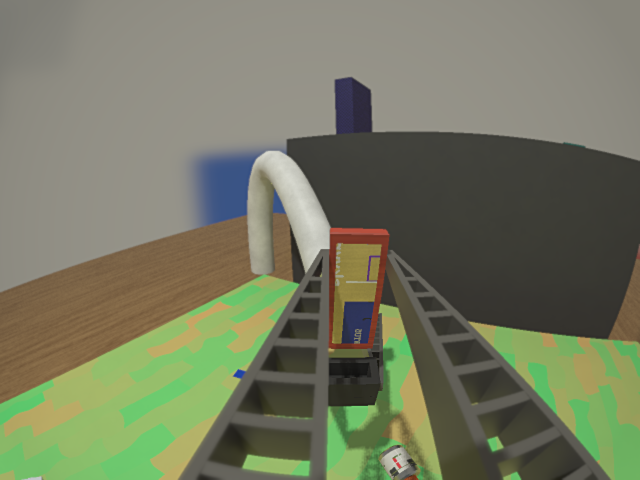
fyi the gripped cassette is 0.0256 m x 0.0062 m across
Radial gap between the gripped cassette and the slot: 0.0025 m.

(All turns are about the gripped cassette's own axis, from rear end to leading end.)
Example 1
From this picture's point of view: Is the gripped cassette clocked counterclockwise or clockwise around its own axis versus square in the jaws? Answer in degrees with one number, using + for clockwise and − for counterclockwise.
0
